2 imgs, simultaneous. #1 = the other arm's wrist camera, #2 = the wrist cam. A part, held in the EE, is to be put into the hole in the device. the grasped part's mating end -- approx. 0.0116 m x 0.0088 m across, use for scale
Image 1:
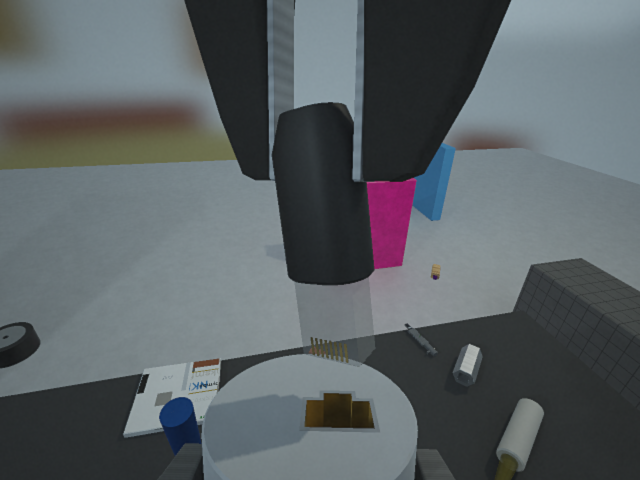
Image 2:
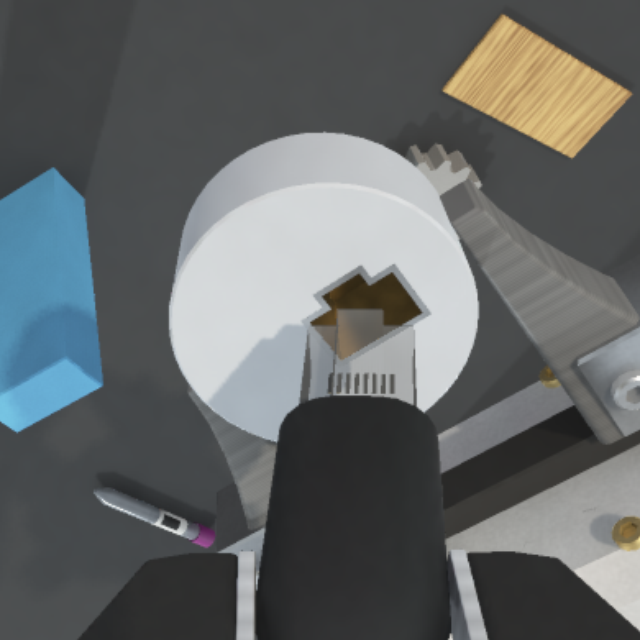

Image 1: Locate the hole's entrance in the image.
[338, 413]
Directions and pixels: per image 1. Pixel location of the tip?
[339, 352]
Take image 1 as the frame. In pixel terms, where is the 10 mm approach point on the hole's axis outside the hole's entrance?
[339, 363]
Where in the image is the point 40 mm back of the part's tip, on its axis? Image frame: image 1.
[314, 129]
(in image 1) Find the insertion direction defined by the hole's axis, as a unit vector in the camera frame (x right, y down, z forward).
[-0.01, 0.98, 0.18]
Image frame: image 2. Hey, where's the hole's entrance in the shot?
[366, 317]
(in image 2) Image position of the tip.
[361, 348]
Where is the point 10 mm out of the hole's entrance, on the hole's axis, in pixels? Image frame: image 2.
[374, 362]
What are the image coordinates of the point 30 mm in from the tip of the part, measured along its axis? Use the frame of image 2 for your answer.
[353, 557]
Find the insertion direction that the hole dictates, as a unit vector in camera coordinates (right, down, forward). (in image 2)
[0.00, -0.53, 0.85]
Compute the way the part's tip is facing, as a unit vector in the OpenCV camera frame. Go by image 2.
[0.11, -0.58, 0.81]
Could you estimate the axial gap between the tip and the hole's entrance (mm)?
10.5 mm
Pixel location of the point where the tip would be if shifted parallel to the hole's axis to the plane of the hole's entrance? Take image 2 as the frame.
[353, 301]
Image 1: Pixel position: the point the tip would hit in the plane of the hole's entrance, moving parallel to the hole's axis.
[338, 403]
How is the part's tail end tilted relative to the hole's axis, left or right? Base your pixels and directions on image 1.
Left
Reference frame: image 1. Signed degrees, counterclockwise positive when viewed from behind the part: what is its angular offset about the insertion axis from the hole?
-32
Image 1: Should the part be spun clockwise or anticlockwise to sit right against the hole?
anticlockwise
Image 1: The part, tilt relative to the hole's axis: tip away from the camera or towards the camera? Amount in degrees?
0°
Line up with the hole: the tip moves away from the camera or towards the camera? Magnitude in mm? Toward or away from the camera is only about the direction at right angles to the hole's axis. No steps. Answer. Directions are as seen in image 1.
Towards, 2.9 mm
